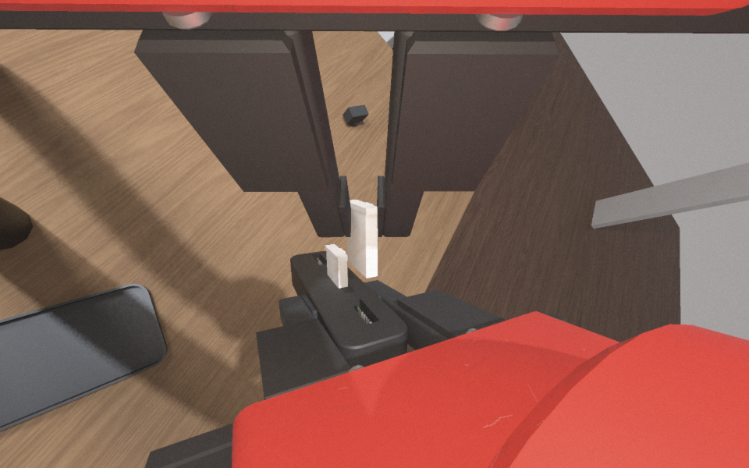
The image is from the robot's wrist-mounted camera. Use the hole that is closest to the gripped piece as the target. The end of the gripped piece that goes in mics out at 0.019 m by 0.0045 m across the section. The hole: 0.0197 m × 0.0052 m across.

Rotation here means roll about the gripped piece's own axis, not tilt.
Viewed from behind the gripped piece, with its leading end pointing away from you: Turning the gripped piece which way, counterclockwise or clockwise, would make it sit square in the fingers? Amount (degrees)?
Clockwise, 25 deg
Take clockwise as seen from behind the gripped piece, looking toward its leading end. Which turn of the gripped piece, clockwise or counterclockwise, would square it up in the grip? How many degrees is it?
Clockwise, 25 deg
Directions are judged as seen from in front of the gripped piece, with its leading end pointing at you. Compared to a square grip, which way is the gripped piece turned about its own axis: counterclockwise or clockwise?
Clockwise
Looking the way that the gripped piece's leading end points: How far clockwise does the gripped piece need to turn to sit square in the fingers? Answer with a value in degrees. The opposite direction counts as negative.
25
